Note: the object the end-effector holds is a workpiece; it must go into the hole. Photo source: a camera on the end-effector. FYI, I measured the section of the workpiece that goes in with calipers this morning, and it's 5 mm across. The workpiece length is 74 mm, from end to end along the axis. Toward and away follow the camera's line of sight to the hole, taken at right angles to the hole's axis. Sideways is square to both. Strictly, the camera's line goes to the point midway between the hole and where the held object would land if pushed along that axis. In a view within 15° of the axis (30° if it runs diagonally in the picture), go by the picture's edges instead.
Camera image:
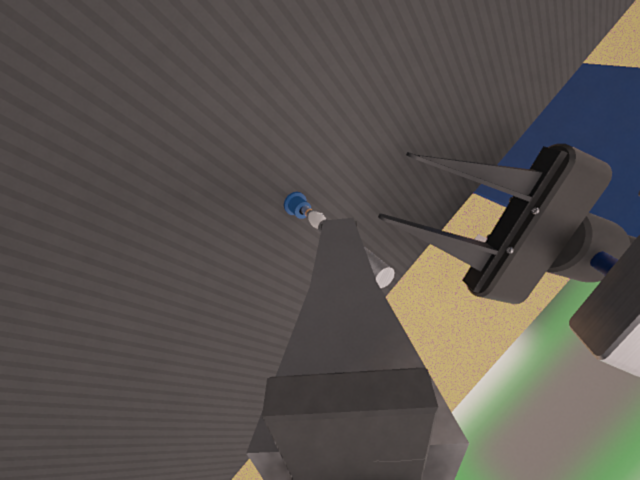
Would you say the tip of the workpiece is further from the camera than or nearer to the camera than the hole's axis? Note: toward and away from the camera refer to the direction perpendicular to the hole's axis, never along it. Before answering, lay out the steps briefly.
Tip at (305, 209), hole at (303, 210)
Gap along the axis ≈ 2.1 mm
Pushed straight in, it lands at (303, 208)
Its miss has a component of 1.6 px nearer to the camera
Scale that way ≈ 1.35 px/mm
Offset = 1.6 / 1.35 = 1.2 mm
Answer: Nearer

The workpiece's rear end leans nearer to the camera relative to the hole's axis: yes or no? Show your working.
Tip at (305, 209)
50 mm back along its center line: (352, 250)
If it were straight, that would be at (356, 253)
The difference has a component of 4.8 px nearer to the camera
At about 1.39 px/mm, that's 4.8 / 1.39 = 3.5 mm
Its rear end leans asin(3.5 / 50) = 4° that way, so its tip points further from the camera
Answer: Yes
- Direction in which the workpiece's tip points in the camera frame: [-0.47, -0.45, 0.76]
